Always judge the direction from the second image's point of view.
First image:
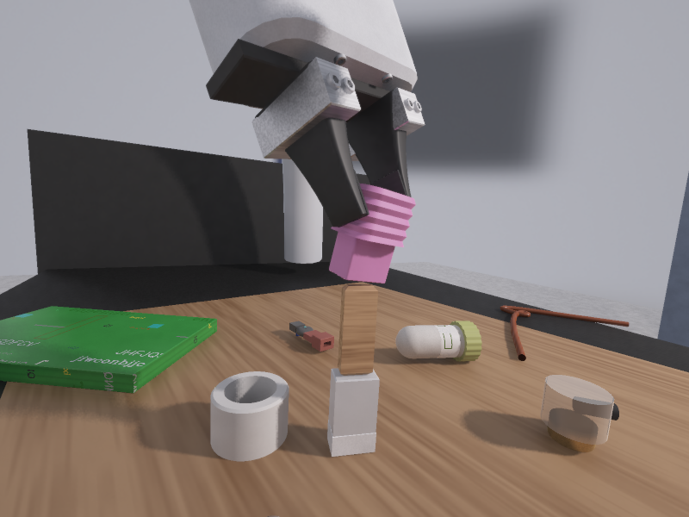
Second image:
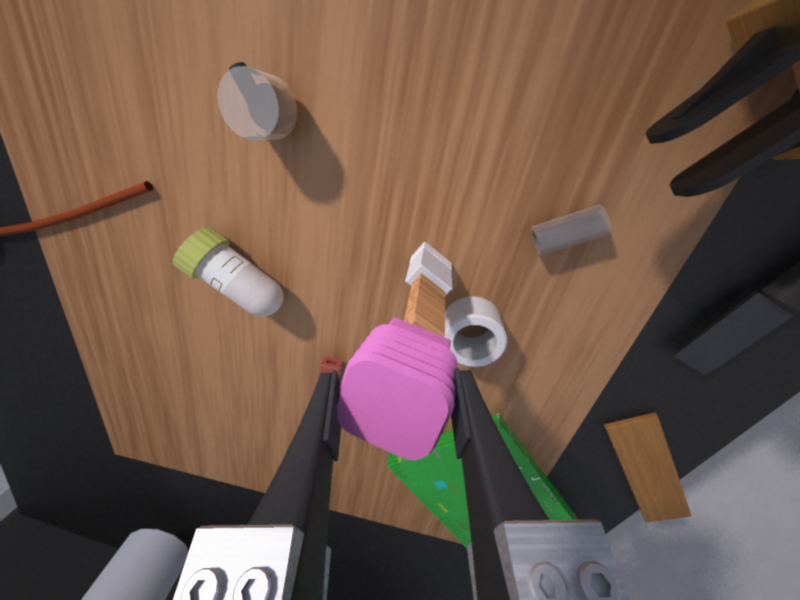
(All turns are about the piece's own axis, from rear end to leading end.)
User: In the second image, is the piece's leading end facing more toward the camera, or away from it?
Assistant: away
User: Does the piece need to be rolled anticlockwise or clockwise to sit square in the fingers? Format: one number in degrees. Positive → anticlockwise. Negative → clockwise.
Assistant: 19
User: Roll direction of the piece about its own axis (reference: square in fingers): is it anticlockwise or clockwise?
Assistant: clockwise
